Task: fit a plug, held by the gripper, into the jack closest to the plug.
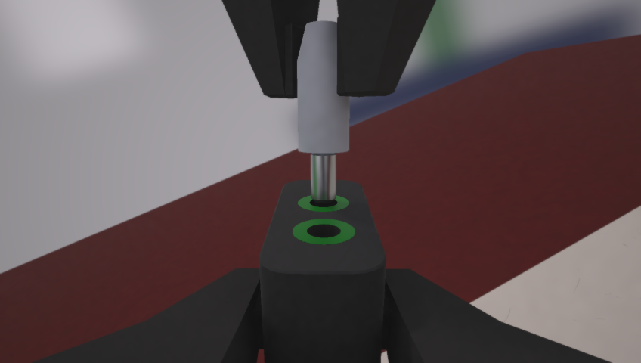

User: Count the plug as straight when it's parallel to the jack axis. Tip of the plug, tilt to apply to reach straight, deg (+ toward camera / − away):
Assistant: -6°
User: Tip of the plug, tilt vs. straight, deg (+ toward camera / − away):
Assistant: 6°
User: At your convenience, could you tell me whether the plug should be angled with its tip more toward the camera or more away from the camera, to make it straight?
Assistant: Away
